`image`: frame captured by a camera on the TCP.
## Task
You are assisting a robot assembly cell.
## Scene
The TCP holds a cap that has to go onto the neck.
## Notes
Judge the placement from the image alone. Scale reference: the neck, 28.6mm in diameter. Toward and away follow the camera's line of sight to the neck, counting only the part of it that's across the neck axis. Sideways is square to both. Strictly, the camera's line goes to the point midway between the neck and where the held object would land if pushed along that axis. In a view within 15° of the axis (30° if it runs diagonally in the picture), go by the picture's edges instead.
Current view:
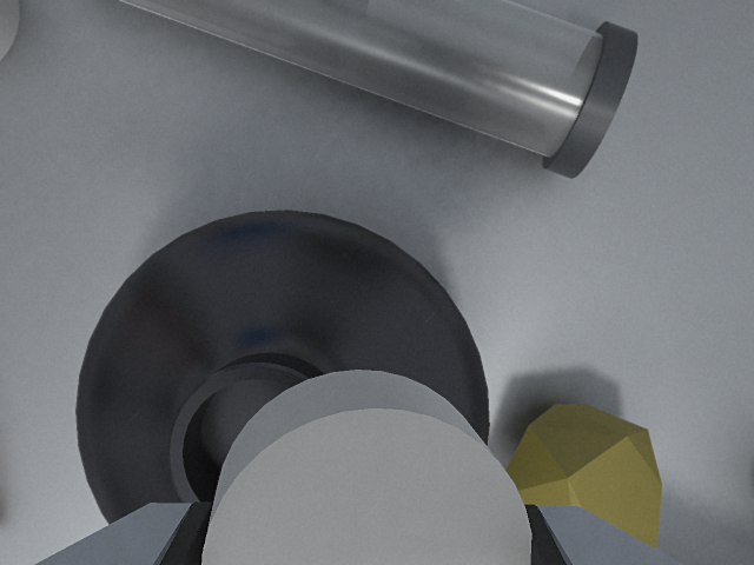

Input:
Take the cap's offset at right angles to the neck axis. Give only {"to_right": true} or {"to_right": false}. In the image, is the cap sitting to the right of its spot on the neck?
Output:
{"to_right": true}
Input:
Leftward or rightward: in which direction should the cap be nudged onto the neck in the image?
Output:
Leftward
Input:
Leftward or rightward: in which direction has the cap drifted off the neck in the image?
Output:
Rightward
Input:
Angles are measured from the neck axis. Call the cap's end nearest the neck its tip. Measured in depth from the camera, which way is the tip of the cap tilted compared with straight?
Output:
Toward the camera
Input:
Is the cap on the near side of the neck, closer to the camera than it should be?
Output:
Yes
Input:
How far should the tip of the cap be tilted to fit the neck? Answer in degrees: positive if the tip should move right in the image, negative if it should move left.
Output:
+10°
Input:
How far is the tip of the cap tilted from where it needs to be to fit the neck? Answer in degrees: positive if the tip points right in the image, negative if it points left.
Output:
-10°
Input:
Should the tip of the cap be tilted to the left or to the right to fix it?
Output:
The tip should be tilted to the right.
